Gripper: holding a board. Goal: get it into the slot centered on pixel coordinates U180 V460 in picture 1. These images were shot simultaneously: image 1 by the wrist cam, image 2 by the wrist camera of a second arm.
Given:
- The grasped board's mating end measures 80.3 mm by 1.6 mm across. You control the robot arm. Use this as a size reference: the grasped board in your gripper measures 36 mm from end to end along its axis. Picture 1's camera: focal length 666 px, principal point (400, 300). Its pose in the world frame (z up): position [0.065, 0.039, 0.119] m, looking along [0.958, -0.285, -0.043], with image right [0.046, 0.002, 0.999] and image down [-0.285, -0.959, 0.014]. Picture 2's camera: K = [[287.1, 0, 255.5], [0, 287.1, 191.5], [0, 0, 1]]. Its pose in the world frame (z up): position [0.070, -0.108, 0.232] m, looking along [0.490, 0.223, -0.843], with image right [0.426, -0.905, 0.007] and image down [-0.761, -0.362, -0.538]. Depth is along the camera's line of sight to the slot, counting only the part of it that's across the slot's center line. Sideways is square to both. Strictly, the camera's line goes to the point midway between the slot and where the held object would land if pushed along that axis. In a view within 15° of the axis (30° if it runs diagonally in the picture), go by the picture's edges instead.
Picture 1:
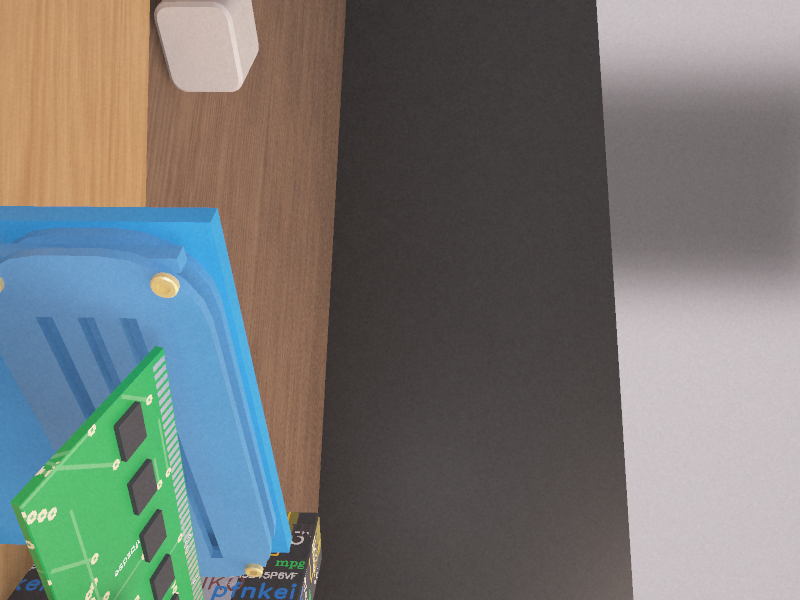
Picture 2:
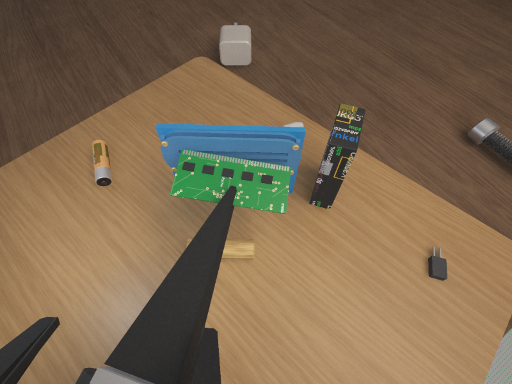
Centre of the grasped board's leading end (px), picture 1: (184, 495)
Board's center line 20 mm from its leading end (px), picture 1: (129, 578)
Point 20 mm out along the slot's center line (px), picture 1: (150, 546)
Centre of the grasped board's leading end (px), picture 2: (236, 158)
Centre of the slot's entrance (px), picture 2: (233, 153)
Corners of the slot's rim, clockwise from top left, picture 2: (179, 150), (287, 153), (287, 155), (179, 152)
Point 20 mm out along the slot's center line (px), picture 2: (231, 174)
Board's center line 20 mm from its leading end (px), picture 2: (232, 183)
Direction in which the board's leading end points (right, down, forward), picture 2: [0.15, -0.93, 0.35]
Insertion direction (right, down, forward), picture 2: [0.03, -0.84, 0.54]
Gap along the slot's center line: 7 mm
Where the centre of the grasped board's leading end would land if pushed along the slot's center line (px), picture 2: (237, 151)
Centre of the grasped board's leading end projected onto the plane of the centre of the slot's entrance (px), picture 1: (193, 469)

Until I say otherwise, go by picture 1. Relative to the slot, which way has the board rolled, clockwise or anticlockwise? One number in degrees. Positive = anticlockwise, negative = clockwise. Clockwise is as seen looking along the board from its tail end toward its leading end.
-4

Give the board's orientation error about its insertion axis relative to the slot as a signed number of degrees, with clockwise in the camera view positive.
4°

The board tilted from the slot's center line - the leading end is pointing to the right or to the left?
Right

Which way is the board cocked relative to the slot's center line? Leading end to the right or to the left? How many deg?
Right, 14°

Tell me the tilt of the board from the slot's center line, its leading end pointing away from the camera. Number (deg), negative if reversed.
1

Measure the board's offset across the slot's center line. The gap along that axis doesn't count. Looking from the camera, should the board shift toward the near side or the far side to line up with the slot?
Near side

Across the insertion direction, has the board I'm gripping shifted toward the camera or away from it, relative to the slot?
It has shifted away from the camera.
